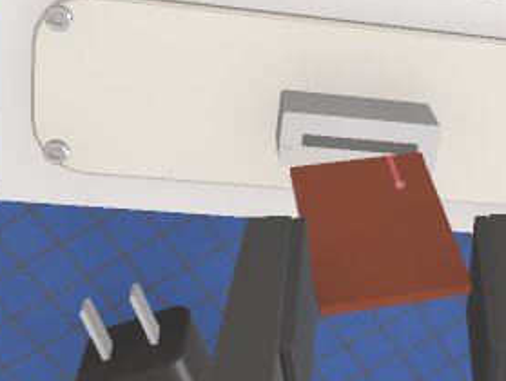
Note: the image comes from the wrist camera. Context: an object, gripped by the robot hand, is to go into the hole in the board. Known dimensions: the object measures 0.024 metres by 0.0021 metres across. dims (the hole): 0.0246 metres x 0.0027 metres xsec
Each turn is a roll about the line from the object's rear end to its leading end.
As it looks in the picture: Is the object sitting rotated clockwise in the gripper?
yes
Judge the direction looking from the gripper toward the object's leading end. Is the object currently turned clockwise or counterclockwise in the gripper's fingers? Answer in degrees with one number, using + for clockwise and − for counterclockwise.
3.3
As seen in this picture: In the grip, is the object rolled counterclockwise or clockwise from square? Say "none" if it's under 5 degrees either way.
none
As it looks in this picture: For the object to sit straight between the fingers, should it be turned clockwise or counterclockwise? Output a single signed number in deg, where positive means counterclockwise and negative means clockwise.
3.3
